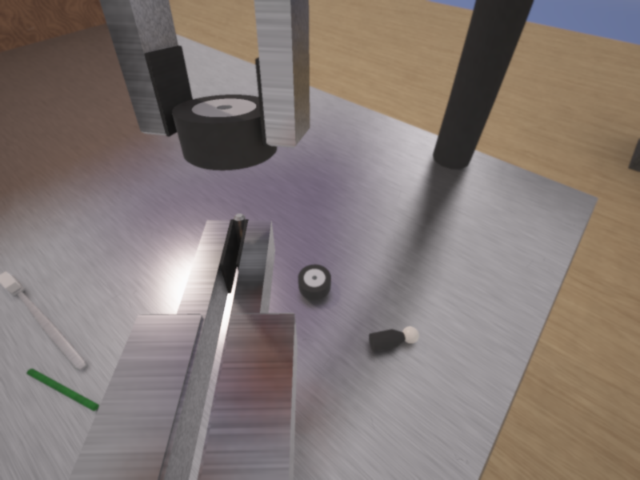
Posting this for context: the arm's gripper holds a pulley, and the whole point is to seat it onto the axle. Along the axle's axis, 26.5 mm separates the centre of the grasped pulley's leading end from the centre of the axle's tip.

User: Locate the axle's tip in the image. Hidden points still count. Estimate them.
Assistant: (239, 215)
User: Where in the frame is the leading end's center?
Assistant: (231, 151)
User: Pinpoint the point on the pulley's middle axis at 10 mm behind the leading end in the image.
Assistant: (227, 123)
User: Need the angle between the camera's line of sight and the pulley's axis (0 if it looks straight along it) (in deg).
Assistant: 68
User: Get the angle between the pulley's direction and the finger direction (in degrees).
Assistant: 1
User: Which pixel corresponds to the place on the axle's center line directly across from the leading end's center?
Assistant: (228, 152)
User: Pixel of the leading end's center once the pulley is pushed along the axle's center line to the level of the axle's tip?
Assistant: (241, 214)
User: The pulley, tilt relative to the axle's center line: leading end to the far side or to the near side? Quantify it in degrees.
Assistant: 0°
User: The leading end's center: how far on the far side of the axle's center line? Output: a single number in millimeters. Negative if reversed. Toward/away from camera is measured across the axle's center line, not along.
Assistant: 0.4
